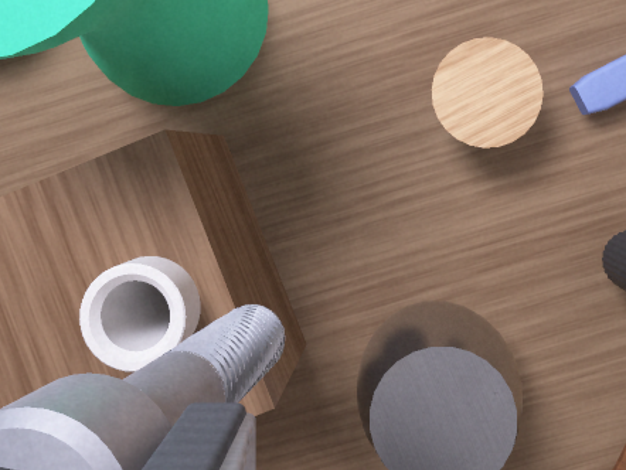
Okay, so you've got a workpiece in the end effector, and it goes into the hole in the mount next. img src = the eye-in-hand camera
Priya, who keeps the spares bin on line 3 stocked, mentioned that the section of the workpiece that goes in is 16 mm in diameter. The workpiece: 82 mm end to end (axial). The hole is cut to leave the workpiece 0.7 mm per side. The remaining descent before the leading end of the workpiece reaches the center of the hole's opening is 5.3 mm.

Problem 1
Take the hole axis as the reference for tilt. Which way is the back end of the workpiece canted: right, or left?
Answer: It's canted left.
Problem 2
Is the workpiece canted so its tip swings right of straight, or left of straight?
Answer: Right
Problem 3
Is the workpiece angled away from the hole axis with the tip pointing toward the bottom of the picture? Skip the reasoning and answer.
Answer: yes
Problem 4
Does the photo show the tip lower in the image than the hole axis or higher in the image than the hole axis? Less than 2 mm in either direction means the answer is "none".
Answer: lower
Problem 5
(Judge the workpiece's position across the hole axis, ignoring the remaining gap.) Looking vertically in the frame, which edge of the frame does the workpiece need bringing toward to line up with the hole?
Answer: The top edge
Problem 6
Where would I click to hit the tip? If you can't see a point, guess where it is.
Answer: [253, 337]
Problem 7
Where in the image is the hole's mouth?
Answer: [131, 318]
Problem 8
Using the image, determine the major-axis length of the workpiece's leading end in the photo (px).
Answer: 63 px
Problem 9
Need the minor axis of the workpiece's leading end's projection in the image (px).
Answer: 60 px
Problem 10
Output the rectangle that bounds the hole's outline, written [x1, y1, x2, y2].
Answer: [96, 282, 167, 353]
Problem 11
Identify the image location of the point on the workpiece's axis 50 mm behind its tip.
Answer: [155, 417]
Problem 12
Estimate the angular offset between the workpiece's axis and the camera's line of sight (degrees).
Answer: 22°
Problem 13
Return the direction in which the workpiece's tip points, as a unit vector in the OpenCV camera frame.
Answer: [0.11, 0.05, 0.99]
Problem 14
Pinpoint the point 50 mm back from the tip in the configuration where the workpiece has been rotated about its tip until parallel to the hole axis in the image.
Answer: [178, 429]
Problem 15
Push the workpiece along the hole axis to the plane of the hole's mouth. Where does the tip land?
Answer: [258, 330]
